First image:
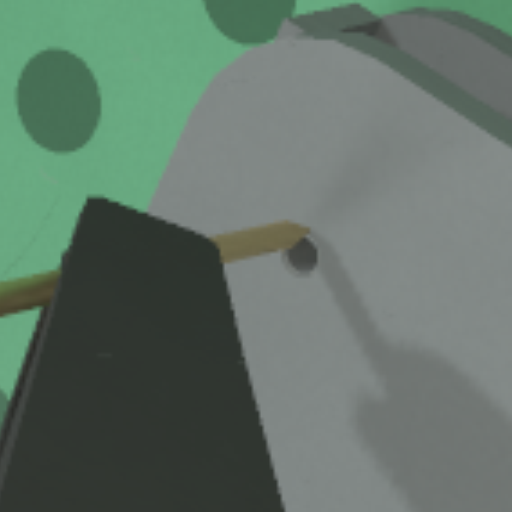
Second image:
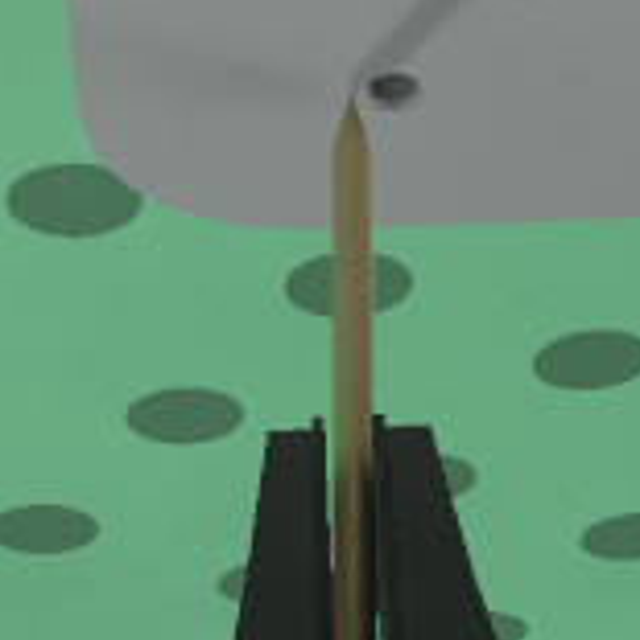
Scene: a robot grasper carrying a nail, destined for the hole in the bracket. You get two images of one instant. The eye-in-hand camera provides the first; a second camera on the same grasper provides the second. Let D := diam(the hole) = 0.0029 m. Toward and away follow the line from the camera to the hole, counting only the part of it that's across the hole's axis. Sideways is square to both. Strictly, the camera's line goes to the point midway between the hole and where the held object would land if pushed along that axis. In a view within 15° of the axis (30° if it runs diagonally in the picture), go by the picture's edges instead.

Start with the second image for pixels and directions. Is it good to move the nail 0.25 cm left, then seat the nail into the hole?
Not yet. That move goes the wrong way. Tilt the nail's tail end 3° right and 4° towards the camera, pivoting on its tip. Move the nail 0.25 cm right. Then guide it straight in.
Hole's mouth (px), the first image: (300, 255)
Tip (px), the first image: (308, 229)
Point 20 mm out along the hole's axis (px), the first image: (168, 311)
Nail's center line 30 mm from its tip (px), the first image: (87, 279)
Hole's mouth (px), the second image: (393, 92)
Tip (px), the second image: (351, 99)
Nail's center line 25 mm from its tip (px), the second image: (354, 522)
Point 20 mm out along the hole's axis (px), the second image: (418, 410)
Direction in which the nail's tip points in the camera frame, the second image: [0.00, -0.77, 0.64]
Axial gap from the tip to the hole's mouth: 0.02 cm
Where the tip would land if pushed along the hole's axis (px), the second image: (350, 97)
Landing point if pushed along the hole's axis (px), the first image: (309, 229)
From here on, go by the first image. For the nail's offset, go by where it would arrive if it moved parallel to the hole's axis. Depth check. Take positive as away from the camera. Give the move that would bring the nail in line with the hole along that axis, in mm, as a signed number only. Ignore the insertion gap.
+1.8
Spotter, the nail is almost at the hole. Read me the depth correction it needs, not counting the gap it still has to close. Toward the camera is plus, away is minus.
-1.8 mm
